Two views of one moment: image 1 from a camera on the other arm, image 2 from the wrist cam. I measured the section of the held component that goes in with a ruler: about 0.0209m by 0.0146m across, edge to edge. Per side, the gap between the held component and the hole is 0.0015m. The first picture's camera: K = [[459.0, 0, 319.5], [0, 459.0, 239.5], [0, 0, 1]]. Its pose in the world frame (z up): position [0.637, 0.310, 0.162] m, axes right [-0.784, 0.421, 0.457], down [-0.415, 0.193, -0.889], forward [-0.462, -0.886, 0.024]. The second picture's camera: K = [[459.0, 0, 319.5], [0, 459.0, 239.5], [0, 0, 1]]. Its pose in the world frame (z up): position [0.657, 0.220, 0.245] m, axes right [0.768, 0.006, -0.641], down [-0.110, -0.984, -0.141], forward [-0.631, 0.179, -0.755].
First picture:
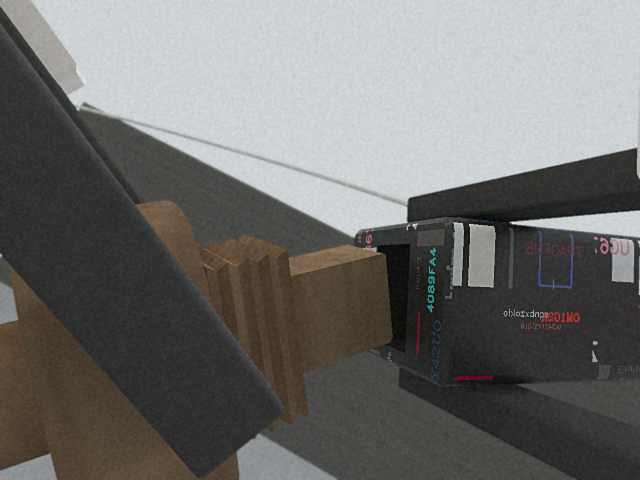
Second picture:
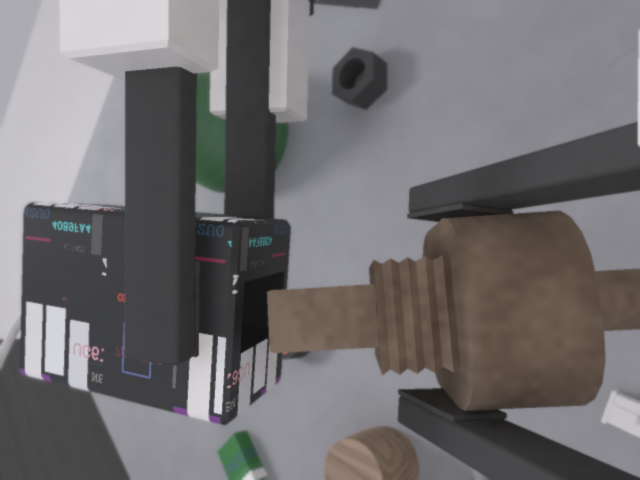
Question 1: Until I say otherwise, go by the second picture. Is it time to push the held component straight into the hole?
No. Swing the held component's tail end 12 deg down in the image and 13 deg closer to the camera, pivoting on its tip. Twist it 10 deg counterclockwise, as seen from its tail end. Shift the held component 2 mm up in the image. Then guide it straight in.
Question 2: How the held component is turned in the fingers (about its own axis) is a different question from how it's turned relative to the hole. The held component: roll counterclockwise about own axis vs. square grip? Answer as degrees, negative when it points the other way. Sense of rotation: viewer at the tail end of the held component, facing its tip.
-2
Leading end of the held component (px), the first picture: x=371, y=290
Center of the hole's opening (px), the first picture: x=389, y=294
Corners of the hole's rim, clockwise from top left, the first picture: x=376, y=245, x=410, y=243, x=405, y=353, x=371, y=339
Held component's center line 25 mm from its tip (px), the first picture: x=275, y=318
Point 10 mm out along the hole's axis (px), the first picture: x=350, y=293
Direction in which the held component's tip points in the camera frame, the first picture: [0.88, -0.19, 0.44]
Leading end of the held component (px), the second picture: x=275, y=319
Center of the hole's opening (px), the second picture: x=264, y=308
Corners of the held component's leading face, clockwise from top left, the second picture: x=267, y=292, x=280, y=292, x=282, y=342, x=269, y=351
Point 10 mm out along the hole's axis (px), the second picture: x=299, y=314
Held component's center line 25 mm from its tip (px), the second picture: x=372, y=313
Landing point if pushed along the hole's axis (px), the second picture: x=262, y=317
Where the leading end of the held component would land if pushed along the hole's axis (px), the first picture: x=385, y=291
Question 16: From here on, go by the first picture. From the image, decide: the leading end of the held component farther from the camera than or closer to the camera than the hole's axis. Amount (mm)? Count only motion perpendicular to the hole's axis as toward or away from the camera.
2 mm farther
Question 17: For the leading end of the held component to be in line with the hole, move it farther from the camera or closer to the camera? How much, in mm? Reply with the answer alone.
2 mm closer
